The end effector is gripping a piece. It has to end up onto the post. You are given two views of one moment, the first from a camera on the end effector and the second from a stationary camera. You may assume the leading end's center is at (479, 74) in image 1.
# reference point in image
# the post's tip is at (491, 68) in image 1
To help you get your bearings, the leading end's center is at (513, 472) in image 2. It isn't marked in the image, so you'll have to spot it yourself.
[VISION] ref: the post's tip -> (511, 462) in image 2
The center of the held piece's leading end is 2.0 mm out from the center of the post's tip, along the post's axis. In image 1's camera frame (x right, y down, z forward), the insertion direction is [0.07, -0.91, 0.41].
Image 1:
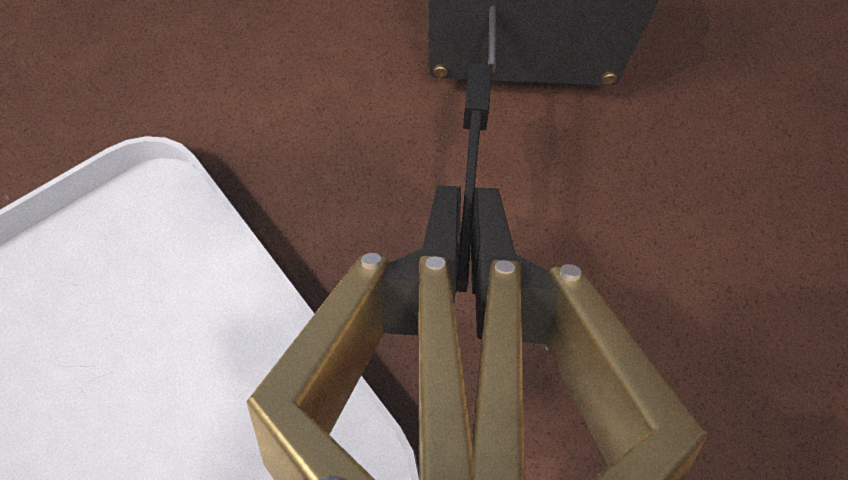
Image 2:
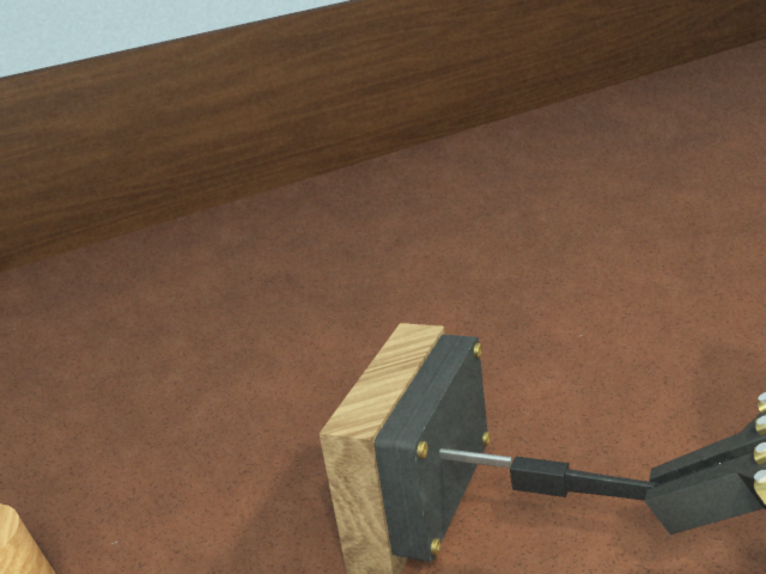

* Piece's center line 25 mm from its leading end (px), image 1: (475, 126)
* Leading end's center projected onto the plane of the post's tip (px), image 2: (509, 472)
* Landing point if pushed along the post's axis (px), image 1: (479, 70)
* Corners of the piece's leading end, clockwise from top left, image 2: (515, 455), (518, 477), (512, 490), (509, 468)
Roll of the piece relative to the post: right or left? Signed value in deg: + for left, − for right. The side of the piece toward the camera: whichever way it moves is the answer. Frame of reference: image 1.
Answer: 0
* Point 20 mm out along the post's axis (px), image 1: (491, 110)
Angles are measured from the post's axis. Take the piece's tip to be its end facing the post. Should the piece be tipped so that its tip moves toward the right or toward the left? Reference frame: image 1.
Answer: Its tip should move toward the left.
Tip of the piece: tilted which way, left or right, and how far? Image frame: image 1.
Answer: 2° to the right
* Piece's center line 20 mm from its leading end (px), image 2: (562, 479)
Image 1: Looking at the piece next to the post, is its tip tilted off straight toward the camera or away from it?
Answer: Its tip is tilted off away from the camera.
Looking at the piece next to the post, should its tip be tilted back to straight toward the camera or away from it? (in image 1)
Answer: Its tip should be tilted back toward the camera.
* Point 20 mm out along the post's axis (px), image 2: (560, 469)
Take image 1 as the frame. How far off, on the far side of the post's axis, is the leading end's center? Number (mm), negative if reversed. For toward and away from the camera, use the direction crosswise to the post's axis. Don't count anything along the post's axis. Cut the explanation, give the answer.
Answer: 1.0
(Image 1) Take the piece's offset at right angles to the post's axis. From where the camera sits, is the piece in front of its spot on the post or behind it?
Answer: behind
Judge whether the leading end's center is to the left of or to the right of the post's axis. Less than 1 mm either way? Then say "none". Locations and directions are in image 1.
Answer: Left
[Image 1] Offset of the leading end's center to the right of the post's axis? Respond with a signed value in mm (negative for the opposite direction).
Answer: -4.5
